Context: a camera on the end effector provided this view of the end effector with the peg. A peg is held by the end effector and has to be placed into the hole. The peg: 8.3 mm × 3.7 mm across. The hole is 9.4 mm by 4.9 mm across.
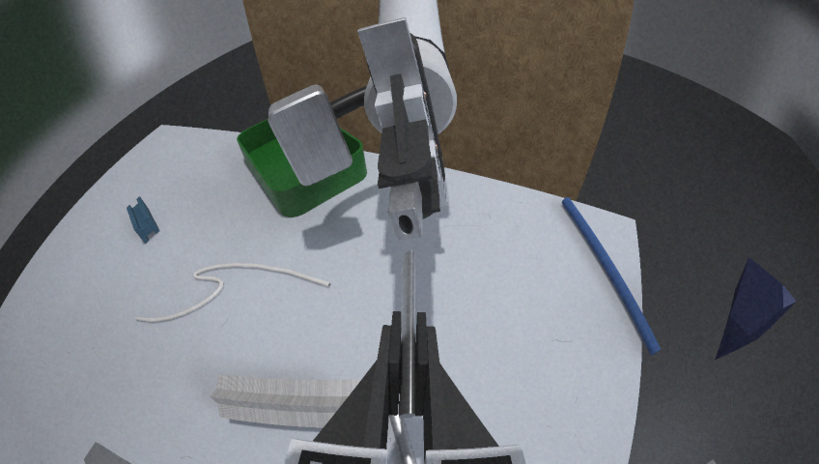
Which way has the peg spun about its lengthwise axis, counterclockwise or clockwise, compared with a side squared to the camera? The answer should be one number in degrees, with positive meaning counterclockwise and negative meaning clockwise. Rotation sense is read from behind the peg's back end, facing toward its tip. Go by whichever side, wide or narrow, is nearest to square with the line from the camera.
-17
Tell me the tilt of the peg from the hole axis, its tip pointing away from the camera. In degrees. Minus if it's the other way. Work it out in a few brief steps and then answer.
Tip at [408, 257]
50 mm back along its center line: [407, 401]
If it were straight, that would be at [405, 399]
The difference has a component of 2.4 px away from the camera
At about 1.0 px/mm, that's 2.4 / 1.0 = 2.4 mm
Its back end leans asin(2.4 / 50) = 3° that way, so its tip points toward the camera
So: -3
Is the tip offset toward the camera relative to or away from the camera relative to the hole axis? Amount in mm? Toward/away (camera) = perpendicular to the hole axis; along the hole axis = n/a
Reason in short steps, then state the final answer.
Tip at [408, 257], hole at [405, 225]
Gap along the axis ≈ 11.7 mm
Pushed straight in, it lands at [409, 234]
Its miss has a component of 9.1 px away from the camera
Scale that way ≈ 1.97 px/mm
Offset = 9.1 / 1.97 = 4.6 mm
So: 4.6 mm away
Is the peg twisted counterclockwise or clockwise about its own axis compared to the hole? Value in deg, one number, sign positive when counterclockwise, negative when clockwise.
-31
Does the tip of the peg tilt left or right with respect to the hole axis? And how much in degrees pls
1° left
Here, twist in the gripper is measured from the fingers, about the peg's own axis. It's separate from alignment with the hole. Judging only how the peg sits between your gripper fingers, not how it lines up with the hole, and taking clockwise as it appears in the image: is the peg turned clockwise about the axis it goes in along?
Yes
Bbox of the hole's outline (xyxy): [398, 215, 412, 234]
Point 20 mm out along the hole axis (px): [404, 267]
